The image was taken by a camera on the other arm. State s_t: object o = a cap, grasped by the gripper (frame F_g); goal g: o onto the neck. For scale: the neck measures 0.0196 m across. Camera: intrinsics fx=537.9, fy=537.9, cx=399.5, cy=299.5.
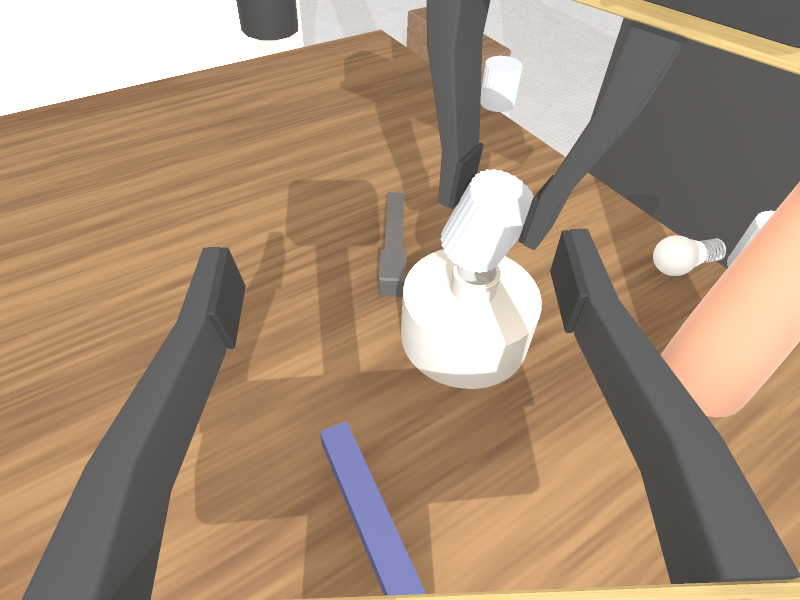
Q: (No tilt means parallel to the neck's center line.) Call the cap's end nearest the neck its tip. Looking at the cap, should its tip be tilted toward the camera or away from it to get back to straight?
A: toward
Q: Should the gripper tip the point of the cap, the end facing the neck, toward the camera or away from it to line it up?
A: Toward the camera
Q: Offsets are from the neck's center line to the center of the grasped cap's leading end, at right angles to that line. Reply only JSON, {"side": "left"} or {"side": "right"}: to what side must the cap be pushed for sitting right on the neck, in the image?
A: {"side": "right"}
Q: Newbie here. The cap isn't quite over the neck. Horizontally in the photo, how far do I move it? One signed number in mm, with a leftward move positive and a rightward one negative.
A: -4.0 mm
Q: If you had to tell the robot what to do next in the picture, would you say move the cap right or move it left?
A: I'd say move it right.
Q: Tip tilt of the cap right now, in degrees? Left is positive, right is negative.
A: +16°
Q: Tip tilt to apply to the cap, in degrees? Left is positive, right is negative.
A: -16°
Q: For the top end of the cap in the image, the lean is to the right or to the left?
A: right
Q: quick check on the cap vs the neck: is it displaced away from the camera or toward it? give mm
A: away from the camera, 2.2 mm
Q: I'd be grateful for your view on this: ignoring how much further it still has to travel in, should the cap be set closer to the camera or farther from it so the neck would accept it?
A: closer
